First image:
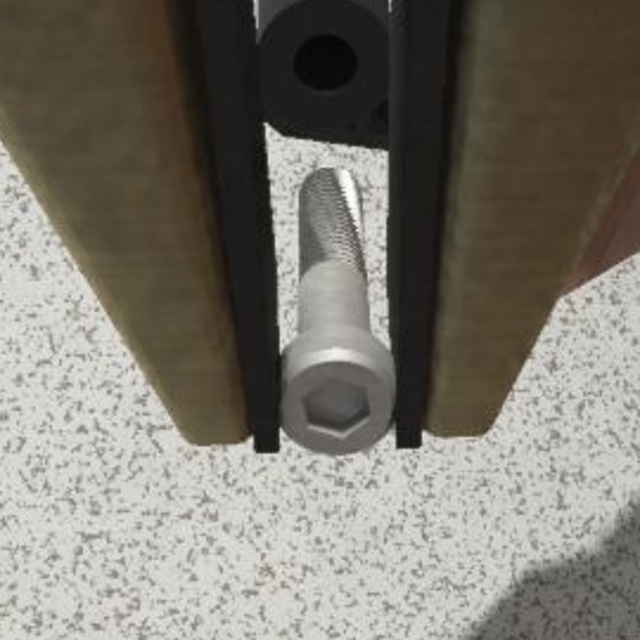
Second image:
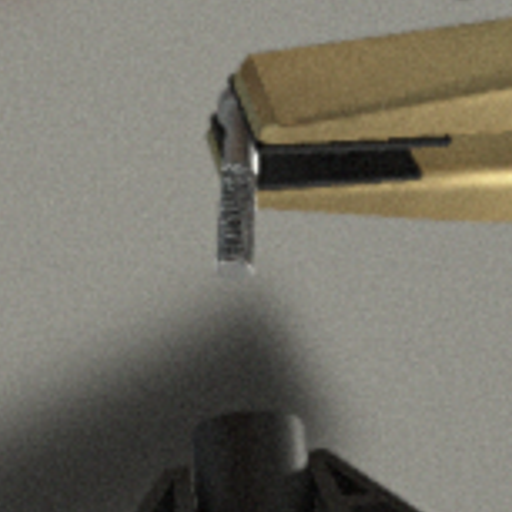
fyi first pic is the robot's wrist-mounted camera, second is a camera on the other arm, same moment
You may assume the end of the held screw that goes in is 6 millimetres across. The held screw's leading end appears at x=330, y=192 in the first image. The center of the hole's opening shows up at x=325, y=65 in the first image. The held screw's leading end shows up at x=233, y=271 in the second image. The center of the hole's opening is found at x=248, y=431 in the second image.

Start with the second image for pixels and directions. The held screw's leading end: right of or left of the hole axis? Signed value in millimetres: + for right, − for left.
-0.2
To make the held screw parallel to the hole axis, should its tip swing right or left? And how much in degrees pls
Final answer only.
right, 7 deg
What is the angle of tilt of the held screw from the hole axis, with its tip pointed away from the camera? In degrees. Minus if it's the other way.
-3
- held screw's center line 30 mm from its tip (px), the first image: x=335, y=357
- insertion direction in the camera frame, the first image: [-0.03, -0.73, 0.68]
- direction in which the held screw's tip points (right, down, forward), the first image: [-0.03, -0.64, 0.77]
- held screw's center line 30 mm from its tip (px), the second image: x=242, y=127
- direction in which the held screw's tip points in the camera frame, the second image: [-0.06, 0.76, -0.65]
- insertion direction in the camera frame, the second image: [0.07, 0.79, -0.61]
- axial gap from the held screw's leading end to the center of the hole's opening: 24.7 mm
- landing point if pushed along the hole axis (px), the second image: x=246, y=431
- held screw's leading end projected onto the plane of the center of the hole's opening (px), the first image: x=325, y=66
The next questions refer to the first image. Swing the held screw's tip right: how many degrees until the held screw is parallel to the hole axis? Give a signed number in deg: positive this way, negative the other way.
0
